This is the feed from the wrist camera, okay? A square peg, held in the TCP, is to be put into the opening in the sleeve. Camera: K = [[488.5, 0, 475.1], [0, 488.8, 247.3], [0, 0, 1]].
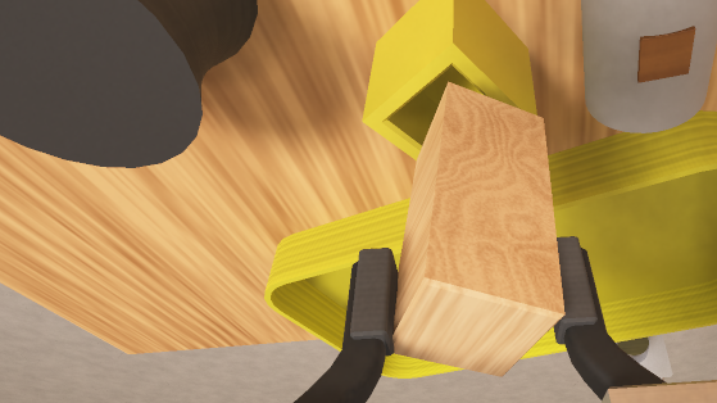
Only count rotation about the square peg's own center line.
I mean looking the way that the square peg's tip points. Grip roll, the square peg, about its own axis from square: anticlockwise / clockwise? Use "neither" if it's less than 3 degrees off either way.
Clockwise
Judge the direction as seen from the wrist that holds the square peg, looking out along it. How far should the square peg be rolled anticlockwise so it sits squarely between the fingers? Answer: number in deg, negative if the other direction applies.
24
